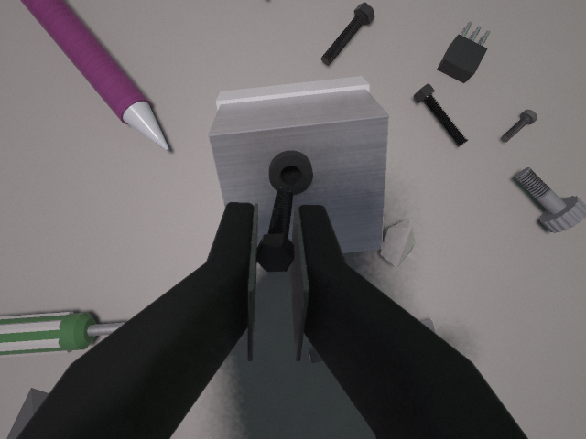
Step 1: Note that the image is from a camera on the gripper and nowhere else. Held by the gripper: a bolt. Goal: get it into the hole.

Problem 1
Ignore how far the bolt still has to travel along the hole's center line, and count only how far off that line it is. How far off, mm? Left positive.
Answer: 3 mm

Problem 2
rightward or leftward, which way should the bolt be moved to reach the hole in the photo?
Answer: rightward

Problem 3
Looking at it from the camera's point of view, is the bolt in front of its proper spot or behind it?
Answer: behind

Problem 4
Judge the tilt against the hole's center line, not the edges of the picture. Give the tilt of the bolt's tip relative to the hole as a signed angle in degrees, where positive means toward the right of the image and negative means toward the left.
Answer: +6°
